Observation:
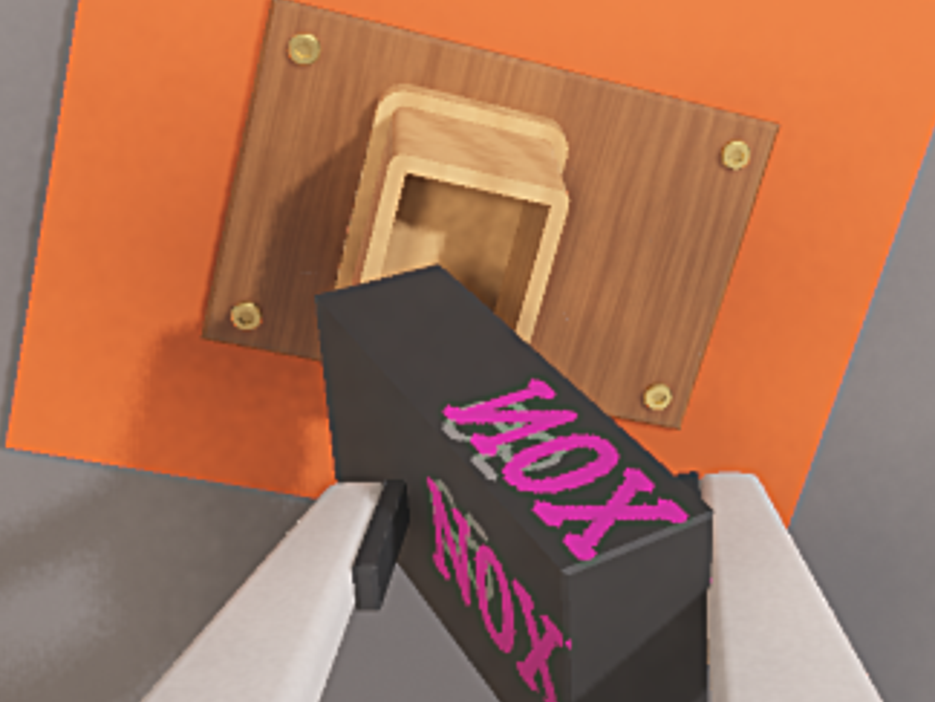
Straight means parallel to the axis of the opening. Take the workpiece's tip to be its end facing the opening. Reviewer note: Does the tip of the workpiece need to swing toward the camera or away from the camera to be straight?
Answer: The tip needs to swing 3.0° away from the camera.

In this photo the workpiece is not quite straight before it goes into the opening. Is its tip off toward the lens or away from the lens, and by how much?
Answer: Toward the lens, 3.0°

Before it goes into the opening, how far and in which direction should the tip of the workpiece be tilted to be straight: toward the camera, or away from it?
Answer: 3.0° away from the camera

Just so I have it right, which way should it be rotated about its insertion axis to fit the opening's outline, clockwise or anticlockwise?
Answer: Clockwise

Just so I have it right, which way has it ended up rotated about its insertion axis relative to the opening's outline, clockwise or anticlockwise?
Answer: Anticlockwise

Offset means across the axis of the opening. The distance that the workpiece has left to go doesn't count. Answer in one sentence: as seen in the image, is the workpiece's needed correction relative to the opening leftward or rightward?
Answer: Its needed correction is rightward.

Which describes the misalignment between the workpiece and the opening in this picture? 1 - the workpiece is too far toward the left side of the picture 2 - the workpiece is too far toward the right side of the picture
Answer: 1

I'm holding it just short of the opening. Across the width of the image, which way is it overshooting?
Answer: To the left.

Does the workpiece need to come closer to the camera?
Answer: Yes.

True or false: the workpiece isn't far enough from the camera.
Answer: False

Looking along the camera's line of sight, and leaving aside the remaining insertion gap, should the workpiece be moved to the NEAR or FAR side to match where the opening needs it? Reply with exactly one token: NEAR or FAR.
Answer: NEAR

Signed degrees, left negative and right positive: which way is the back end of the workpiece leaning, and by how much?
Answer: +23.9°

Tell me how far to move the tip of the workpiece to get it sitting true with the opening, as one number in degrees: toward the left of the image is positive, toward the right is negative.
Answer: -23.9°

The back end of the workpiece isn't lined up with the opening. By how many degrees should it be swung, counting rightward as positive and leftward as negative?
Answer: -23.9°
